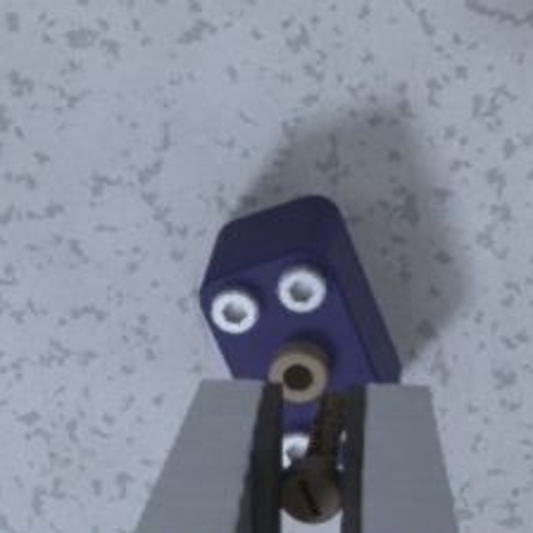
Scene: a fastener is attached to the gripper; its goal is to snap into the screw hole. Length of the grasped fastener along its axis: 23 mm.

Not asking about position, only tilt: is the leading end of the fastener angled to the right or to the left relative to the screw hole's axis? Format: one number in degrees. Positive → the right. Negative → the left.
4
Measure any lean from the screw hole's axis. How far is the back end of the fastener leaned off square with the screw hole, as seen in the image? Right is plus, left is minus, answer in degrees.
-4°
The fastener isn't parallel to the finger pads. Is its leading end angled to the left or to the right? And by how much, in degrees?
right, 5°
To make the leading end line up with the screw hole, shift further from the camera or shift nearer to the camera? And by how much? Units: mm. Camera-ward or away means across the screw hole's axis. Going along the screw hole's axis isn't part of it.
further, 9.6 mm
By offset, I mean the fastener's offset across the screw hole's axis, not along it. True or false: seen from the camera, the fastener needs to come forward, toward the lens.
False
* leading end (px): (334, 403)
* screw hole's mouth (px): (298, 378)
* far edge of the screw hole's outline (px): (296, 391)
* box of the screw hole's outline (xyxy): [282, 364, 313, 391]
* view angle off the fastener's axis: 30°
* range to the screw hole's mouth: 21.6 cm
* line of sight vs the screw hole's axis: 29°
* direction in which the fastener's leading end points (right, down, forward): [0.10, -0.45, 0.89]
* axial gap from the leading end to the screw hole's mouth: 22.7 mm
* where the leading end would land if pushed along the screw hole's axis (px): (343, 324)
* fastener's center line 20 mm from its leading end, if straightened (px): (324, 488)
